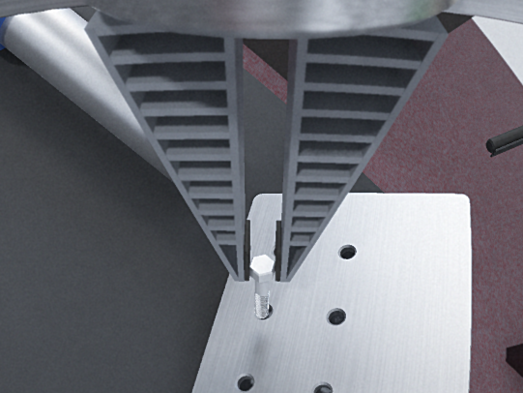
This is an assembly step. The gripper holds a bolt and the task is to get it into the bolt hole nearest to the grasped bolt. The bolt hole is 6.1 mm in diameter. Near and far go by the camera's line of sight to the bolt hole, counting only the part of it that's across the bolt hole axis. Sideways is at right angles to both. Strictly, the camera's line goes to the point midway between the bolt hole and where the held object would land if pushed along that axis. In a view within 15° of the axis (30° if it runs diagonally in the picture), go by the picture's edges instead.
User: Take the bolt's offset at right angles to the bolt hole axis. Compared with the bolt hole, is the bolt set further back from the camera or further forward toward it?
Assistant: Further forward

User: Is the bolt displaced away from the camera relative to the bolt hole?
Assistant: No

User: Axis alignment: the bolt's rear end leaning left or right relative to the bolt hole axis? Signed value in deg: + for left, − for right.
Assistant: -15

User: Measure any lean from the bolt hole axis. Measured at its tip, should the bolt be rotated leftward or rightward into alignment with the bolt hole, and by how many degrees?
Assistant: Rightward, 15°
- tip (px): (261, 313)
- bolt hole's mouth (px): (263, 311)
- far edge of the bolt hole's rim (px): (260, 306)
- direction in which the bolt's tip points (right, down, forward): [-0.01, 0.63, 0.78]
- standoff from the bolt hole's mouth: 8 mm
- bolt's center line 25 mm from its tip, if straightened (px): (241, 275)
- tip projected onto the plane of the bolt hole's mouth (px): (267, 323)
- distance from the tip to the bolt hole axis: 6 mm
